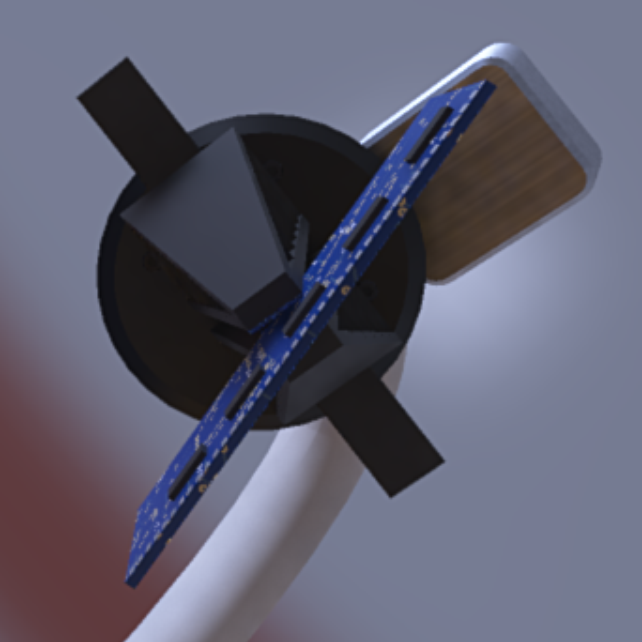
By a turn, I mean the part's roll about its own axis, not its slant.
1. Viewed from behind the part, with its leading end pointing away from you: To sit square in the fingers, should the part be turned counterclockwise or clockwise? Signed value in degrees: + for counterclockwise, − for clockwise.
19
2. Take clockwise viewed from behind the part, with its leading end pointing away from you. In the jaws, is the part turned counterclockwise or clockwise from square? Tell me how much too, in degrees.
19° clockwise
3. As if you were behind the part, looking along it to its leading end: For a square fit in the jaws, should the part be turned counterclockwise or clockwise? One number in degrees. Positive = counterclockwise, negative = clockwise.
19
